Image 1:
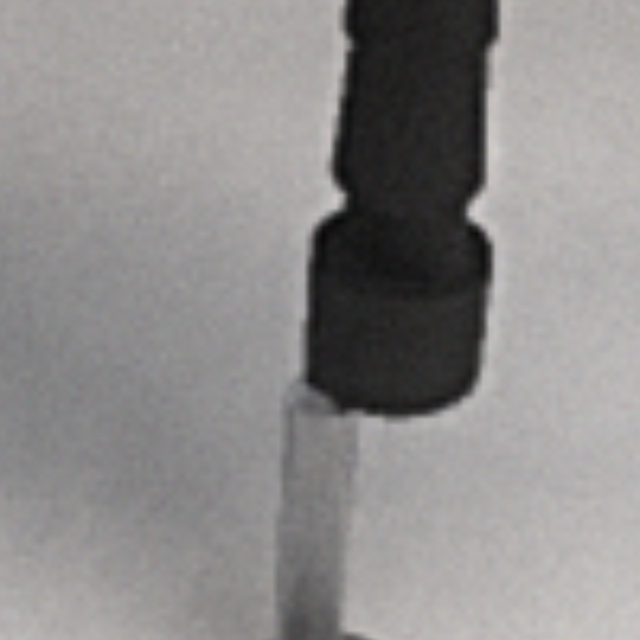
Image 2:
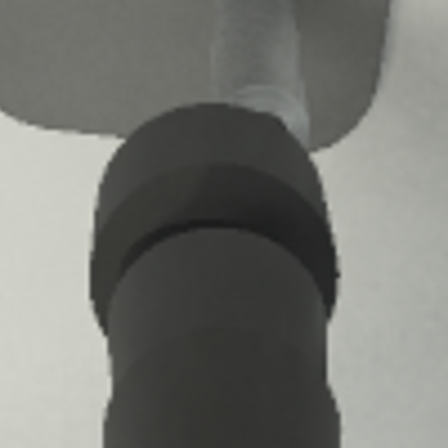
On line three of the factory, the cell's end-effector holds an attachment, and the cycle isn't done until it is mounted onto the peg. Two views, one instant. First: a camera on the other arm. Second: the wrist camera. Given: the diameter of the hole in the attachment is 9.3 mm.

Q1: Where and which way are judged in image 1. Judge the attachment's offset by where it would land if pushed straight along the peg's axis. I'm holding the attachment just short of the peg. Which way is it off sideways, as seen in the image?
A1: Right.
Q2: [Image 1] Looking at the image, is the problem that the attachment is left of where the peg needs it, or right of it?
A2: It's right of it.
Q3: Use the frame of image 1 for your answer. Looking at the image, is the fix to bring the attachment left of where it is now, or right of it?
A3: The fix is to bring it left.
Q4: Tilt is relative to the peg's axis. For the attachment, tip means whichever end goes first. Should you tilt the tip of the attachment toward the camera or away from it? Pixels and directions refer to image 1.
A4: away
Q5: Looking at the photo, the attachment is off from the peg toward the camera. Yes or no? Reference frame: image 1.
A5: No
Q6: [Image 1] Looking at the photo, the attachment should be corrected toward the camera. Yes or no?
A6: Yes
